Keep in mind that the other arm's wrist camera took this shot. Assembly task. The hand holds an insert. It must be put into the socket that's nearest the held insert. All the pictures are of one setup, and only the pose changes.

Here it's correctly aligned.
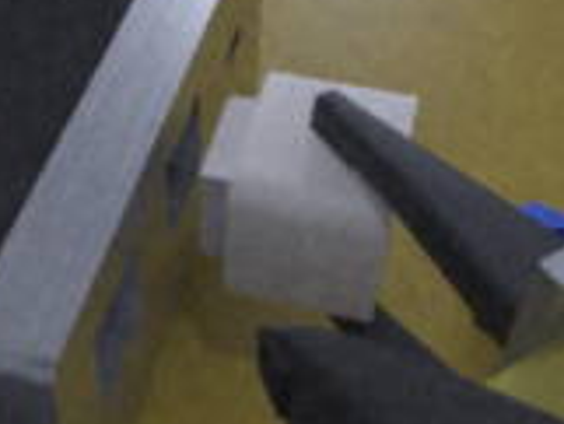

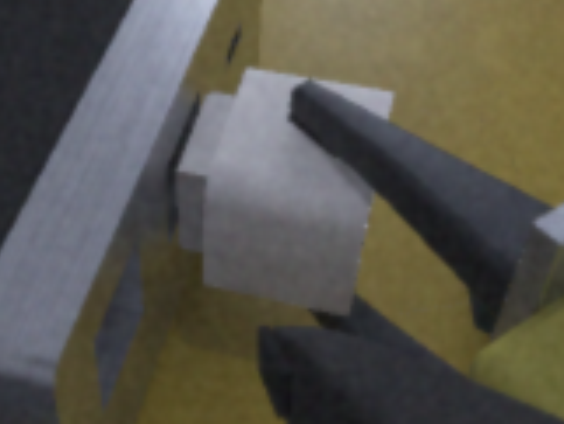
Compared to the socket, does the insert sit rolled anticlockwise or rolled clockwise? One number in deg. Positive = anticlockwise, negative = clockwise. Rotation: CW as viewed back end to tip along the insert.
0
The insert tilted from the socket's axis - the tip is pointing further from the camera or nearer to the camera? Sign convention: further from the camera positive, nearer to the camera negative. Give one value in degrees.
-1
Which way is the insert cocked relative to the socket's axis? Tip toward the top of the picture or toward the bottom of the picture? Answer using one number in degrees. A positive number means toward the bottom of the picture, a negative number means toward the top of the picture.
0
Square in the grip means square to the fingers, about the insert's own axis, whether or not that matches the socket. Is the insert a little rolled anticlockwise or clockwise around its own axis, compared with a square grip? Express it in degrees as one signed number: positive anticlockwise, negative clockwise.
3
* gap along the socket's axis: 2.0 mm

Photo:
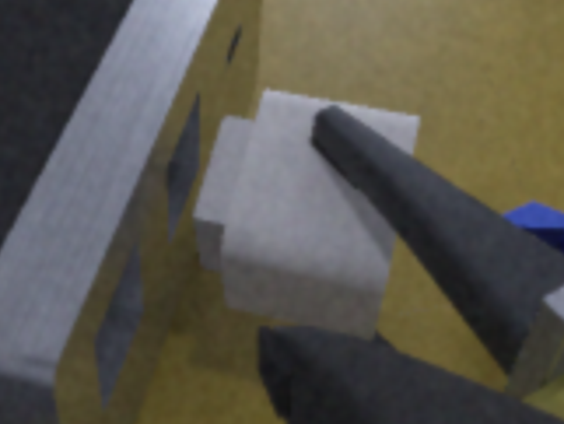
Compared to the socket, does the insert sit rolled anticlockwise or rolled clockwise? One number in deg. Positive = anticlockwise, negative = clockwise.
15
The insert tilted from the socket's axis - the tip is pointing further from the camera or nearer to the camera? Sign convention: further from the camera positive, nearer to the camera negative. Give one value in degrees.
0
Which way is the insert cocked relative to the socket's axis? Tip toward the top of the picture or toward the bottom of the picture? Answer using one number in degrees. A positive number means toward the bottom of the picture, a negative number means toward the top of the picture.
0
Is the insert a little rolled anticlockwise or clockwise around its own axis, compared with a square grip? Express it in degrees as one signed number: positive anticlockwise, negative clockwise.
15
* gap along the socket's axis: 8.1 mm

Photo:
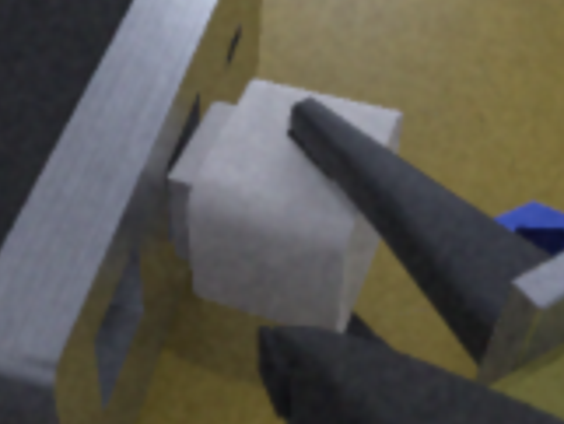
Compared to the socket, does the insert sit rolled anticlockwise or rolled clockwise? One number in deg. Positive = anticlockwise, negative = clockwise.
0
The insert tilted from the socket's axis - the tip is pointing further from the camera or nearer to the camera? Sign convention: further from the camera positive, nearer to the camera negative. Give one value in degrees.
7
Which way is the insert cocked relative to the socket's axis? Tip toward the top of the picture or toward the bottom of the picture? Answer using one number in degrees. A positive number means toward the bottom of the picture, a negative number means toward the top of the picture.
-3
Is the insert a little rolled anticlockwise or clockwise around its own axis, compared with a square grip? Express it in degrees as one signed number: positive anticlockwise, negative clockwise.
0
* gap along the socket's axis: 3.2 mm

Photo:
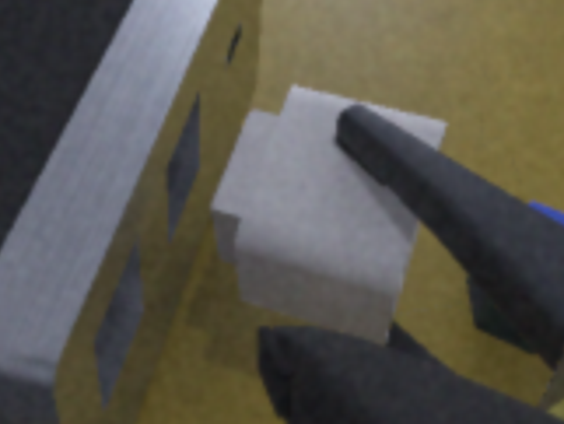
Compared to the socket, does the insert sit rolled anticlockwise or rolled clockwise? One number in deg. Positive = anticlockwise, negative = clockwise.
15
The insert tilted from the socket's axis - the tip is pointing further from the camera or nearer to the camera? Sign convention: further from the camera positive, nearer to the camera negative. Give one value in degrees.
3
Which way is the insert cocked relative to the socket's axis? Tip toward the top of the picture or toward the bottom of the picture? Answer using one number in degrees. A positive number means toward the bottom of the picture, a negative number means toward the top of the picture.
-4
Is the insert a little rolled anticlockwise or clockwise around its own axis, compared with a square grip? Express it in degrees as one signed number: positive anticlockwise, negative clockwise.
15
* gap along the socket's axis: 12.6 mm

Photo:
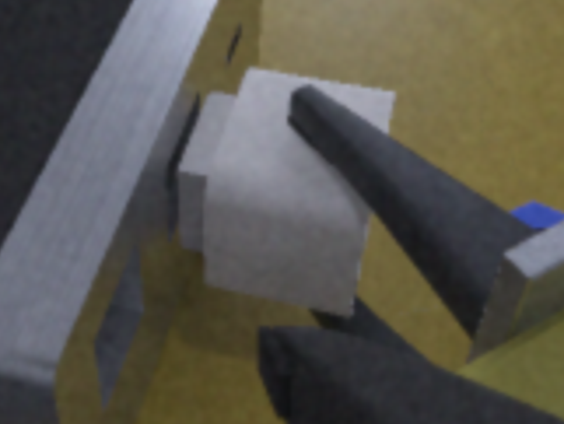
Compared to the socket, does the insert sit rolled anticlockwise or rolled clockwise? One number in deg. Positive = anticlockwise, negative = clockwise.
0
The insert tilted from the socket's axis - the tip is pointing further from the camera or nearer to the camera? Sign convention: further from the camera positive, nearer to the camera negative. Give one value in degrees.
0
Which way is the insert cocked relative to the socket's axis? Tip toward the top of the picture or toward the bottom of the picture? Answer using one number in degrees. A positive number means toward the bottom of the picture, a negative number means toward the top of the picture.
0
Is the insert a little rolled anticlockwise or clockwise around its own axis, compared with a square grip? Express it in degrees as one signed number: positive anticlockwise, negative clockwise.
0
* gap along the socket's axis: 2.3 mm

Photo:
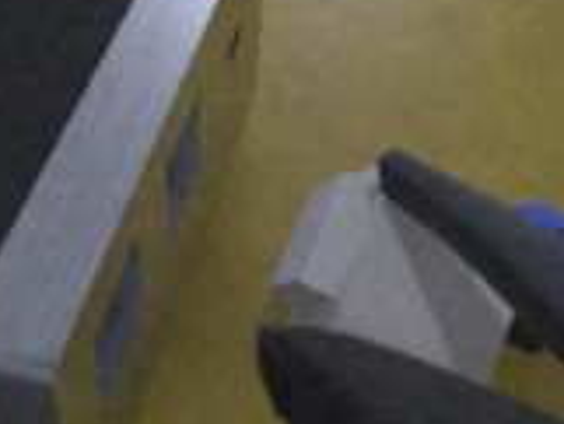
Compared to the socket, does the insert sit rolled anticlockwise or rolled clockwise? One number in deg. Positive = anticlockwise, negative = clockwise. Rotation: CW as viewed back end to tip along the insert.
27
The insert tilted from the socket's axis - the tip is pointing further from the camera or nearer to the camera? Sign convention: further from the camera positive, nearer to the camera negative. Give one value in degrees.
-16
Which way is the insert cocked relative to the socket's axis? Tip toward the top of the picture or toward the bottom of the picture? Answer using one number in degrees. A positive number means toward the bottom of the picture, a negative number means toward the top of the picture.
-14
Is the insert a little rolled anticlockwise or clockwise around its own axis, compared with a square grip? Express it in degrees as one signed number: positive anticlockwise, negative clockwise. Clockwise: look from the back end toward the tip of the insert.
27
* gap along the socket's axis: 30.8 mm
